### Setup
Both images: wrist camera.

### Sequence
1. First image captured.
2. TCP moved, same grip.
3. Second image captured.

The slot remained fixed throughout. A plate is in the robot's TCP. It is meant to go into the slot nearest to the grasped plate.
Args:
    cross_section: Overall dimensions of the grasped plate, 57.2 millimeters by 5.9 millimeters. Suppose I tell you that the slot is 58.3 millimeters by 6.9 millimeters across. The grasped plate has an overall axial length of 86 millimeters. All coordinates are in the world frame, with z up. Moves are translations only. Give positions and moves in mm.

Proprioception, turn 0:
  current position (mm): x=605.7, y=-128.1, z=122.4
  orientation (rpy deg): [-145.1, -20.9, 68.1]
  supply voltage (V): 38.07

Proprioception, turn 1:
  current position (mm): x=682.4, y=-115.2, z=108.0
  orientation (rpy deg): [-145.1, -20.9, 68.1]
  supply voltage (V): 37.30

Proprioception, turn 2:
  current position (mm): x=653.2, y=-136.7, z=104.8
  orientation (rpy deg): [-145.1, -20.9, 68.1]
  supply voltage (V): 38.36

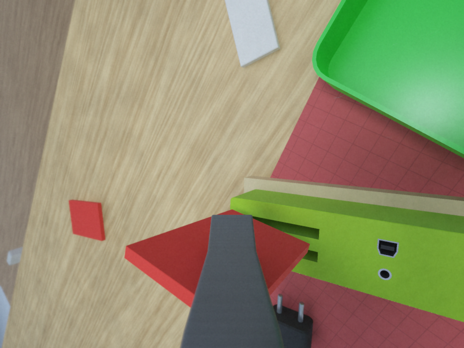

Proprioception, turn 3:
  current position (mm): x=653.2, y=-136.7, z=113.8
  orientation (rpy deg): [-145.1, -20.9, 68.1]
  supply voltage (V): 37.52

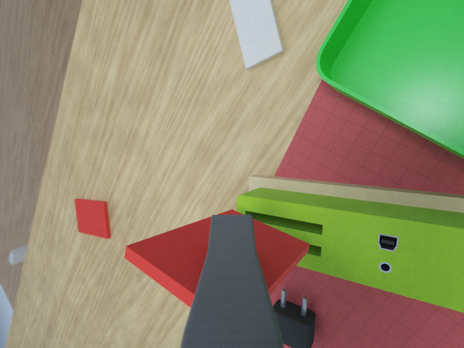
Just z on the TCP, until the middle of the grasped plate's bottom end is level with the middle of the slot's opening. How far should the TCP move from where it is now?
x=0.0, y=0.0, z=-18.8
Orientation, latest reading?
[-145.1, -20.9, 68.1]
